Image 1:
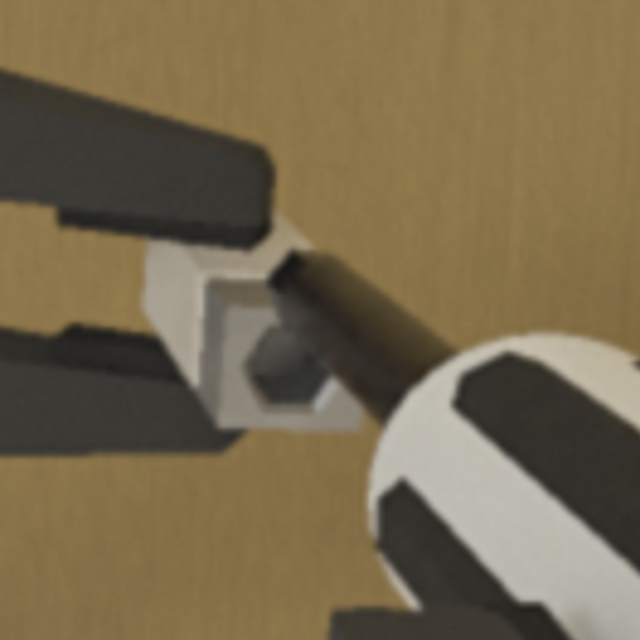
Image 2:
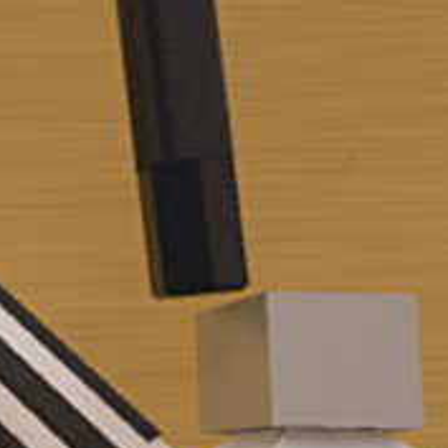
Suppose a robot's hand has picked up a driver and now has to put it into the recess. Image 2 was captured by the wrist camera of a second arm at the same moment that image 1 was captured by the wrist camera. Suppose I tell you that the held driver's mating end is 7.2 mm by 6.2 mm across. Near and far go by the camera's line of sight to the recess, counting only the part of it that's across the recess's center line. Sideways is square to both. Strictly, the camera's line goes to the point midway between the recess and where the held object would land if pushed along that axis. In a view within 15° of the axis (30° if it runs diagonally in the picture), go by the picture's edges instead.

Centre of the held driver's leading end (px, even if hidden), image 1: (305, 286)
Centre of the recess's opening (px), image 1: (294, 369)
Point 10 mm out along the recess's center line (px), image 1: (322, 404)
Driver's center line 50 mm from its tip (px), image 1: (430, 398)
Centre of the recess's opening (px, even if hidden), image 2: (299, 304)
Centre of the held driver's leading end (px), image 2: (200, 295)
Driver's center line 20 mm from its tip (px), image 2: (168, 37)
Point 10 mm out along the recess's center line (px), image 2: (293, 175)
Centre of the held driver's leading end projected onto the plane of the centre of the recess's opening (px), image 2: (200, 302)
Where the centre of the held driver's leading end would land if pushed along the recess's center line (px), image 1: (304, 284)
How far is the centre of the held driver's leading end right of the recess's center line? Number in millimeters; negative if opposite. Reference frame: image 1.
0
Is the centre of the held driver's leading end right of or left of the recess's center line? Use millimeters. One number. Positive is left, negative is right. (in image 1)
0
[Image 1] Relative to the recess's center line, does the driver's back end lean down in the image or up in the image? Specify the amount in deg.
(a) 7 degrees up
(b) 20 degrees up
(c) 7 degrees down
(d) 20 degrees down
a
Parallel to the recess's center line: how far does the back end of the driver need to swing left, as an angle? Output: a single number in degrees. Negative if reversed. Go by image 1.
-4
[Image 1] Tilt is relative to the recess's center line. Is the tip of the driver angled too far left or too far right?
Too far right
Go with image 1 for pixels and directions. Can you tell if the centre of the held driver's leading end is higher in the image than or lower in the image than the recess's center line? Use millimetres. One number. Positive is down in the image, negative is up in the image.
-7
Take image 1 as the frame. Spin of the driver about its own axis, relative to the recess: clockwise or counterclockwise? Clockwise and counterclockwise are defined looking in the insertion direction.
Clockwise
